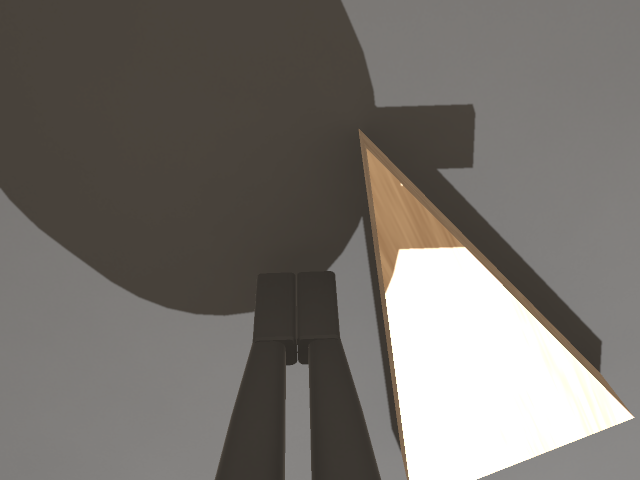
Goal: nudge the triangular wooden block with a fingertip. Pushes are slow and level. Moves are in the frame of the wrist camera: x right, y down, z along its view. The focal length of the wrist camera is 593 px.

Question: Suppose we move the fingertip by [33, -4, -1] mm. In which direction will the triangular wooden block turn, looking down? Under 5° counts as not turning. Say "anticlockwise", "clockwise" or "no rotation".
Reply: clockwise

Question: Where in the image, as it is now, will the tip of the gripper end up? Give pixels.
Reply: [434, 269]

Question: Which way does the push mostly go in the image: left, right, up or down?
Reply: right

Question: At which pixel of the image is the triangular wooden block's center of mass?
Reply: [467, 352]

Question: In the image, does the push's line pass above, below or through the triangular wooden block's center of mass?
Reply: Above it

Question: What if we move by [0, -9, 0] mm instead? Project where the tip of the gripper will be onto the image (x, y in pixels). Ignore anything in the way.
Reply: [296, 247]
